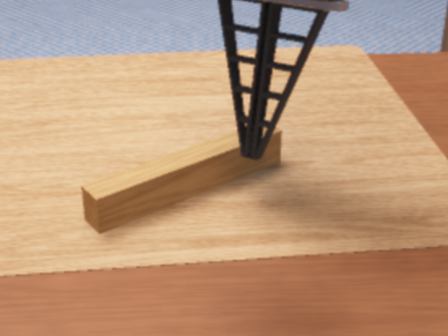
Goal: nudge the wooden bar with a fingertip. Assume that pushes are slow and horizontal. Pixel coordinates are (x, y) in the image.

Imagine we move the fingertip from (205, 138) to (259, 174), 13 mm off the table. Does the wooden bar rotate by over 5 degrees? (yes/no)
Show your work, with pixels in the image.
In the image, it goes mostly right.
The center of mass is at (188, 172).
The push's line passes above the center of mass.
Pushing right, above the center of mass, turns it clockwise.
Answer: yes
